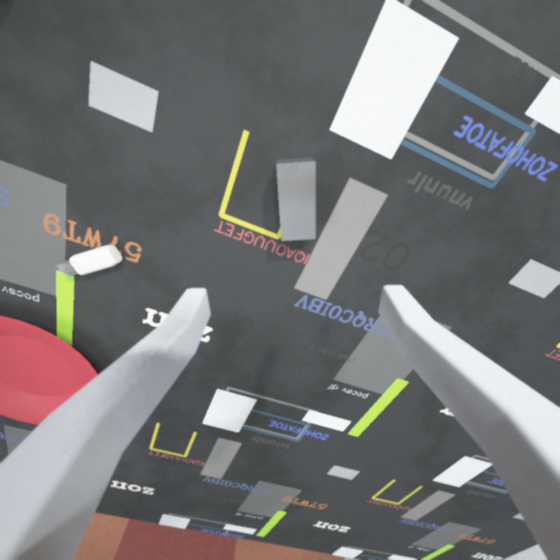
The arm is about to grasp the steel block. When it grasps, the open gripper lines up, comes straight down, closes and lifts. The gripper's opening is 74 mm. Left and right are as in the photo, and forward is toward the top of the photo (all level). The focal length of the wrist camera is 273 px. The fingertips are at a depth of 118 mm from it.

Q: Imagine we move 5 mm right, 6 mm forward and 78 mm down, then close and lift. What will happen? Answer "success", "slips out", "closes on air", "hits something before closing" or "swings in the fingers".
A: closes on air

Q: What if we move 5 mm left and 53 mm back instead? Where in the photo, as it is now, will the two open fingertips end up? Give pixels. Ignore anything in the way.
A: [211, 385] and [351, 385]

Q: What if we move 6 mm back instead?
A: [210, 314] and [377, 312]
